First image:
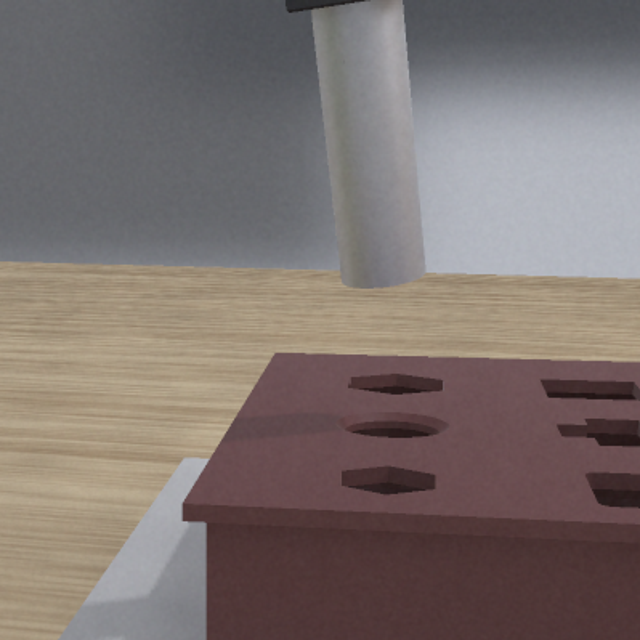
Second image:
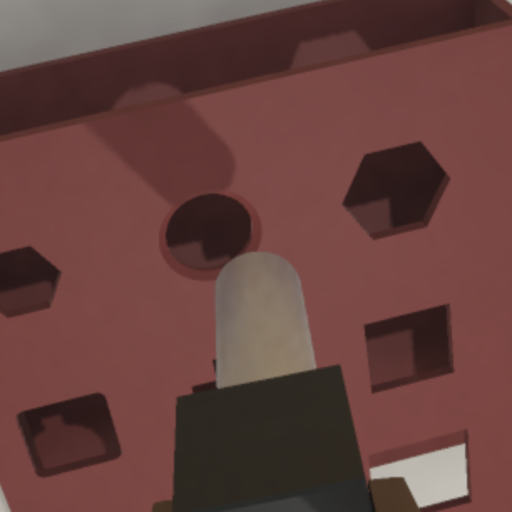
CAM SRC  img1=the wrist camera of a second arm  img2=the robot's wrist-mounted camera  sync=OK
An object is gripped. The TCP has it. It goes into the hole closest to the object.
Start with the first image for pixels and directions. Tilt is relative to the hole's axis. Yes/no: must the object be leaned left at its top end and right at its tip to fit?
no
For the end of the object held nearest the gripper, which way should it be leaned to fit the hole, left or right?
right
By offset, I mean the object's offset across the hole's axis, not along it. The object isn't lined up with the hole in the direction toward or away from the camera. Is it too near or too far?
Too far
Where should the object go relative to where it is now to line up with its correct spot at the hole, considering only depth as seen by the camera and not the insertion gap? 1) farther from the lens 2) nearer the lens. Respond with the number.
2
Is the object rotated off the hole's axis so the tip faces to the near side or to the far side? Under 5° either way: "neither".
Far side
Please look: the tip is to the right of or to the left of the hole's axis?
Left
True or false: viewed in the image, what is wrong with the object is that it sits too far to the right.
False
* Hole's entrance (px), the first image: (392, 424)
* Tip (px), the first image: (383, 276)
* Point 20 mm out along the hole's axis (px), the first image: (396, 323)
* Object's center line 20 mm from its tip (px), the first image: (373, 173)
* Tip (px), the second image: (258, 290)
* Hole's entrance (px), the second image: (210, 236)
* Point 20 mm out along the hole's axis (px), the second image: (228, 285)
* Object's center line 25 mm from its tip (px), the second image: (264, 356)
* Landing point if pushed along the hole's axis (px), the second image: (229, 219)
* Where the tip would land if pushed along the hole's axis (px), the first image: (378, 418)
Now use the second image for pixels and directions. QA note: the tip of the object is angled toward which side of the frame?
Right
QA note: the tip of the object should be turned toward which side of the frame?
Left
